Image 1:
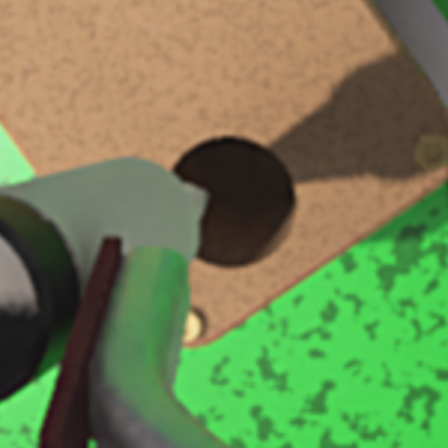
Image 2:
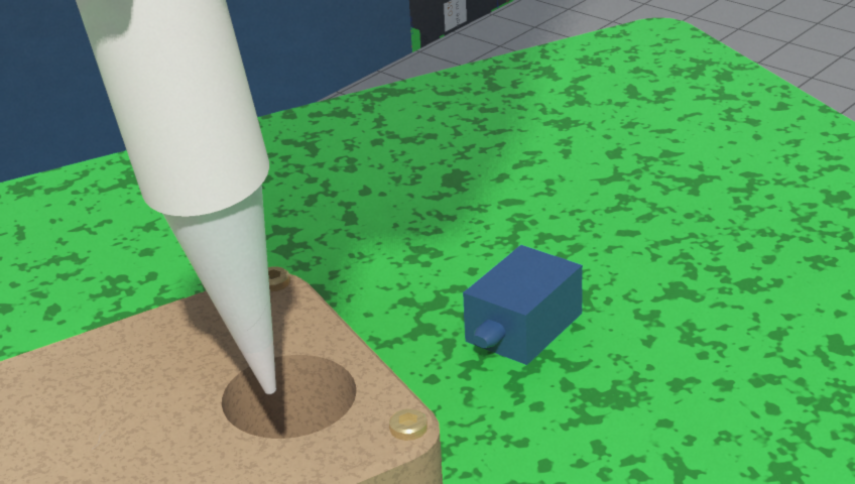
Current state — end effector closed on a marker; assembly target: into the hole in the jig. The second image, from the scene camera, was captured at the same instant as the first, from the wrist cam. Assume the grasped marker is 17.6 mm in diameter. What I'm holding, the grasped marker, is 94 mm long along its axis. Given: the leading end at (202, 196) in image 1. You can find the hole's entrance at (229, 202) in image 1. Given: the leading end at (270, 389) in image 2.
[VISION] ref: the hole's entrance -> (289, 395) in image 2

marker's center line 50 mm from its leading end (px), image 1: (105, 239)
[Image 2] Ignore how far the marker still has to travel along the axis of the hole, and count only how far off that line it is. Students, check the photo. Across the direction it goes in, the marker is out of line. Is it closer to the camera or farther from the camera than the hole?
Closer
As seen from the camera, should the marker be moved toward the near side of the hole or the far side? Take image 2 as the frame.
far
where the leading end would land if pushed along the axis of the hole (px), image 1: (205, 191)
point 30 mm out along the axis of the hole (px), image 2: (267, 230)
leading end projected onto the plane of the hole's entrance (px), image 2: (273, 410)
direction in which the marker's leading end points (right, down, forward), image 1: [0.10, -0.06, 0.99]
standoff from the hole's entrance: 3.9 mm
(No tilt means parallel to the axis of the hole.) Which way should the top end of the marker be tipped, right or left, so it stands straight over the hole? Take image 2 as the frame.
It should be tipped right.
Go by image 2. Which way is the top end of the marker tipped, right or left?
It's tipped left.
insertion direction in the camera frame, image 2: [0.05, 0.85, 0.53]
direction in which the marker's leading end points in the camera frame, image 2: [0.15, 0.78, 0.60]
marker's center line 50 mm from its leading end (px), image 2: (186, 115)
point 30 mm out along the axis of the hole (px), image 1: (208, 247)
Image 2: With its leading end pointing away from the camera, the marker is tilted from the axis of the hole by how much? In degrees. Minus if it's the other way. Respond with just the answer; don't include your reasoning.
5
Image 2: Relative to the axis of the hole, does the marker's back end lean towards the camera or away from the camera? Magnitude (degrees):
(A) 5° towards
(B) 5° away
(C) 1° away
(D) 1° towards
A
